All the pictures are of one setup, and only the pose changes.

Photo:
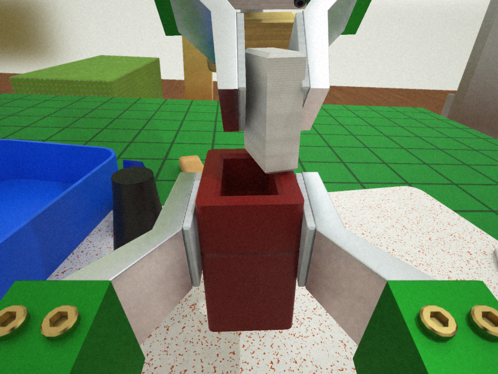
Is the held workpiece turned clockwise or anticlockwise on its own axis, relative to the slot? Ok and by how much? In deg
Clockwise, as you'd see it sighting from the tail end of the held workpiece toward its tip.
Anticlockwise, 15 degrees
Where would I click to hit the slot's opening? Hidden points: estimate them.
(247, 171)
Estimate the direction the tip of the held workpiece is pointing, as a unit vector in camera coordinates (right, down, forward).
[0.00, 0.88, 0.48]

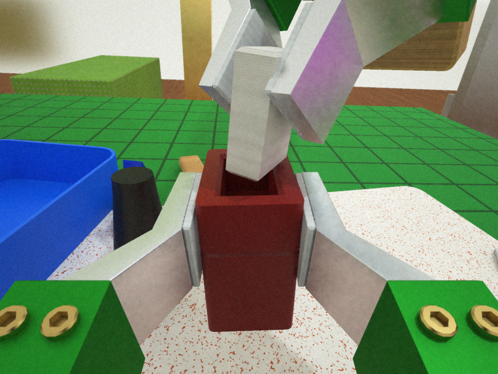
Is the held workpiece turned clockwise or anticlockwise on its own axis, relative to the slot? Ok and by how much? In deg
Clockwise, 29 degrees
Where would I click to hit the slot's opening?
(247, 171)
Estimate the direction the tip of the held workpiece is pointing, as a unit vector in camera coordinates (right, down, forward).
[-0.11, 0.87, 0.47]

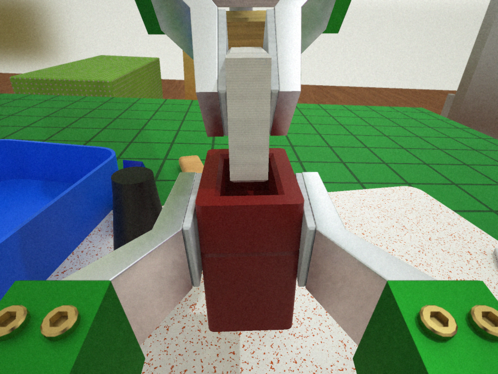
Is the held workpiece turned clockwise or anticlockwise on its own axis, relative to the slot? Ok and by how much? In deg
0 degrees
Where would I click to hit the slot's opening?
(247, 171)
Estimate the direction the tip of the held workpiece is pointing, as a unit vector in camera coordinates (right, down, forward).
[0.00, 0.88, 0.48]

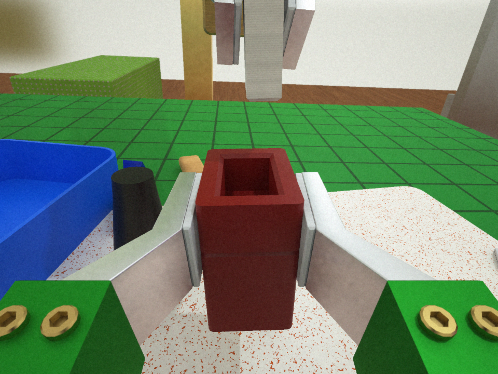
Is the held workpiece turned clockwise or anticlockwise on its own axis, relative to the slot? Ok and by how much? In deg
0 degrees
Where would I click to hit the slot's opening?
(247, 171)
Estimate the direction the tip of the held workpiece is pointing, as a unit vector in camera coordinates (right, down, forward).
[0.03, 0.88, 0.48]

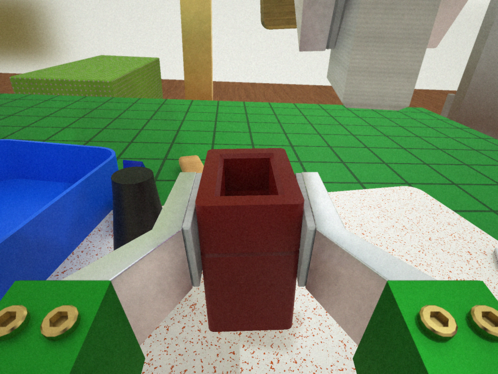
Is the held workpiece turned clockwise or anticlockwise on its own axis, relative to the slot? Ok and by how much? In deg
Clockwise, 8 degrees
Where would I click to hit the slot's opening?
(247, 171)
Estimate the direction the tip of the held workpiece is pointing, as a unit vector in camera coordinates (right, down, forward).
[-0.02, 0.86, 0.51]

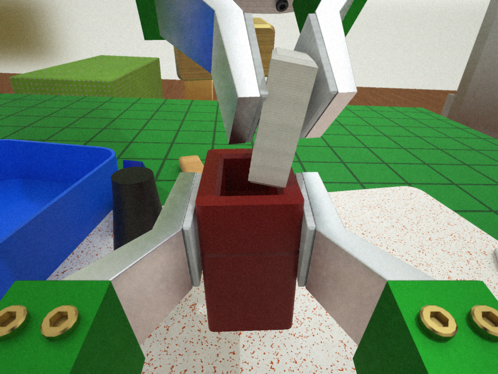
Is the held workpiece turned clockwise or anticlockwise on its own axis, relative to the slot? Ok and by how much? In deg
Clockwise, 6 degrees
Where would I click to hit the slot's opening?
(247, 171)
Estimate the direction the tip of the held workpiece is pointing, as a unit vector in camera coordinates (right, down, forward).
[-0.17, 0.85, 0.49]

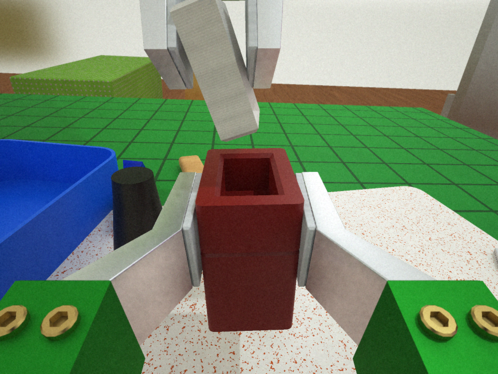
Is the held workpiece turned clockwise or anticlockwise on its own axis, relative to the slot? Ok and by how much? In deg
Clockwise, 4 degrees
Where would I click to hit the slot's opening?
(247, 171)
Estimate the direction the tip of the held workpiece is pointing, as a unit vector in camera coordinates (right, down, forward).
[0.33, 0.85, 0.42]

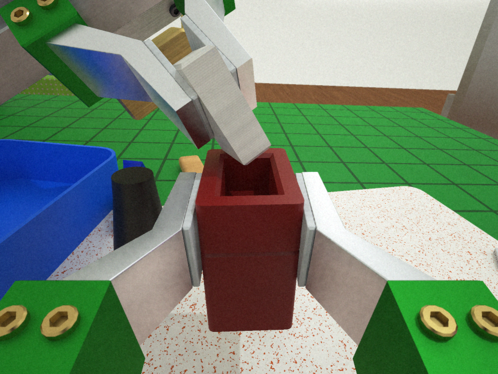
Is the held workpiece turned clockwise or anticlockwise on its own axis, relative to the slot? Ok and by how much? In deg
Anticlockwise, 22 degrees
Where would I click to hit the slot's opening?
(247, 171)
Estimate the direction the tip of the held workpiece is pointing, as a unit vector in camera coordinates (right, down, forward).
[0.49, 0.73, 0.47]
